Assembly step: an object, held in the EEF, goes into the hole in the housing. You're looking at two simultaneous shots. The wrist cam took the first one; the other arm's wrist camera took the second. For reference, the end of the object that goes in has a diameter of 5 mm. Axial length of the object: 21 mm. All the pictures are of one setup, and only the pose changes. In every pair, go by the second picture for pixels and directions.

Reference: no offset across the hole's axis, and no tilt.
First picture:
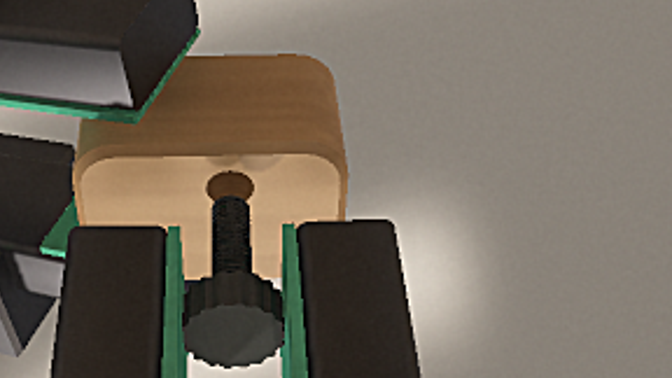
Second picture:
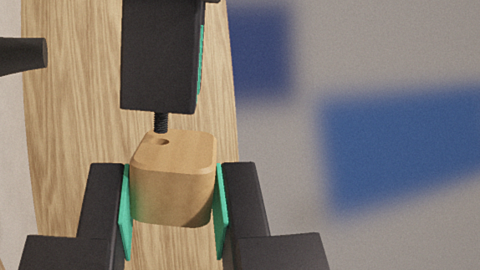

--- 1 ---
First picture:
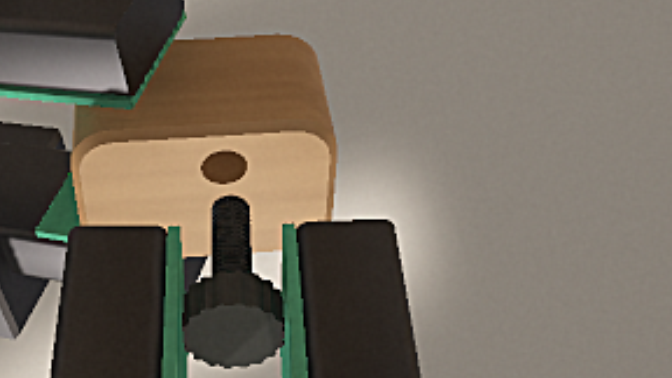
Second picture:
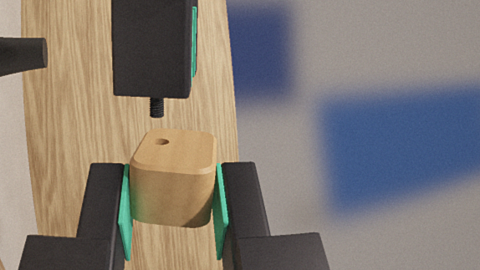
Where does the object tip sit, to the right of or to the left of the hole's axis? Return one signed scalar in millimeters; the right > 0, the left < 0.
-1.4
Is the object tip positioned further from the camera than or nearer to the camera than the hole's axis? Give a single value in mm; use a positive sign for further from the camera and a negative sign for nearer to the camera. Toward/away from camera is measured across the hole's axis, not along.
0.4
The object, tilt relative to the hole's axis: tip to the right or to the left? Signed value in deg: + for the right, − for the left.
2
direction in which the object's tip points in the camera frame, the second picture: [-0.01, 0.95, 0.30]
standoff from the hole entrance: 8.9 mm

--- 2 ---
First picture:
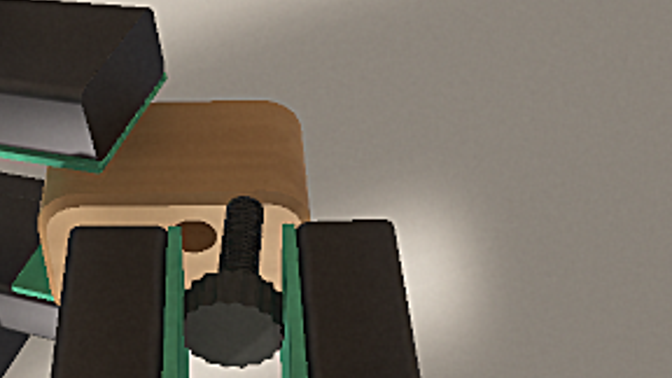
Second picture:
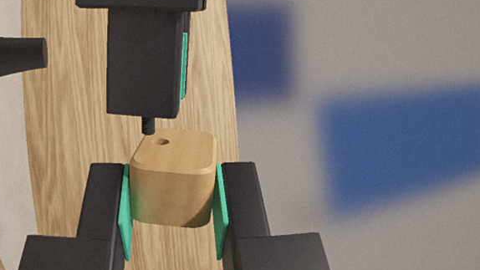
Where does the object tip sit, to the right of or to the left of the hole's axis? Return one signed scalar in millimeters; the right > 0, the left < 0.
-4.2
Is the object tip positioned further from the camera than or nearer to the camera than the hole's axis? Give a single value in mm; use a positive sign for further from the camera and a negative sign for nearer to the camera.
7.6
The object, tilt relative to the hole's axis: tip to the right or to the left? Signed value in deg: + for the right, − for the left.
2
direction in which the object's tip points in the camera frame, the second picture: [-0.02, 0.94, 0.34]
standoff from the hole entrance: 0.4 mm

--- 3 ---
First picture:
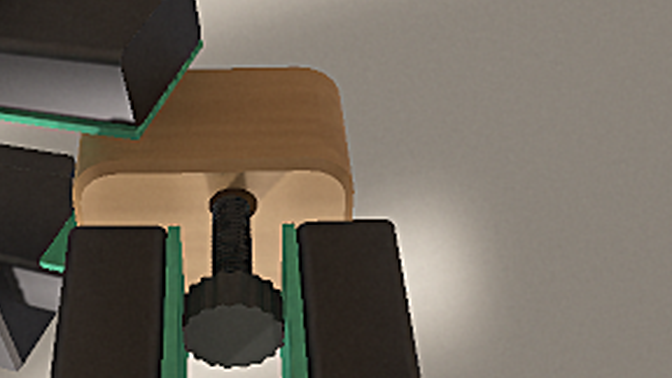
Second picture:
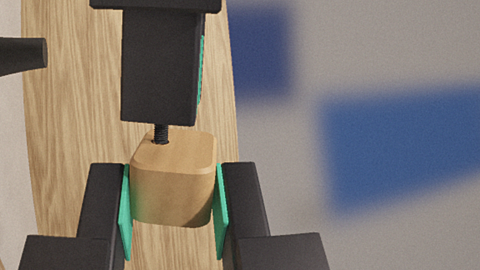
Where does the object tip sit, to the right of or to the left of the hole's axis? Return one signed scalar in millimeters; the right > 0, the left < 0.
0.2
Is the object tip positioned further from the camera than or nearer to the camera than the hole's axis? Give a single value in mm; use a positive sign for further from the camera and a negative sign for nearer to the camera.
-0.3
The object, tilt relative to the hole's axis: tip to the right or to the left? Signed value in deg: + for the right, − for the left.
0
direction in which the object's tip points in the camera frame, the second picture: [-0.05, 0.97, 0.25]
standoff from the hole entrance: 0.2 mm
